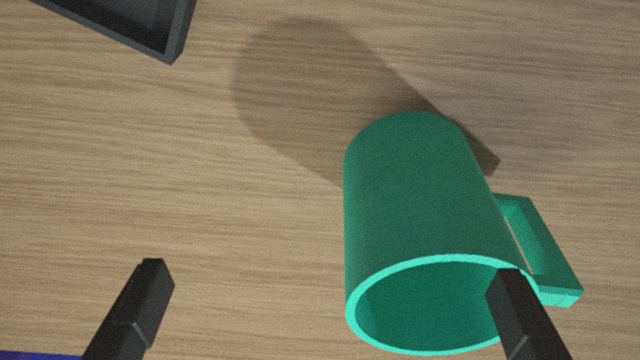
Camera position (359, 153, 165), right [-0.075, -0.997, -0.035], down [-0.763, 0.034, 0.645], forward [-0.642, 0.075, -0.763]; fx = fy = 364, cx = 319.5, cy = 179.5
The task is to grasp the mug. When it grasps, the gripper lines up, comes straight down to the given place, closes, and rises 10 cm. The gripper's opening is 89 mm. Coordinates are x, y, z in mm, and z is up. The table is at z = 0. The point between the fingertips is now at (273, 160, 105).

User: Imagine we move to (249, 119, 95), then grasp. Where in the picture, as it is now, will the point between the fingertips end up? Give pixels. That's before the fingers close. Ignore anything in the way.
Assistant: (456, 293)

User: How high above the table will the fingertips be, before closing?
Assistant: 95 mm

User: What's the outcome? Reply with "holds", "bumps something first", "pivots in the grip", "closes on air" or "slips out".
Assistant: closes on air

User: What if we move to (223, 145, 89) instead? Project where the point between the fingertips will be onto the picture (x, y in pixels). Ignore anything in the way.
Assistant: (373, 318)

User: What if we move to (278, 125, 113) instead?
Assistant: (469, 292)

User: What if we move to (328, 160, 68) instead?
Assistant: (318, 30)

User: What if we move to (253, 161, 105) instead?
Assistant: (326, 313)
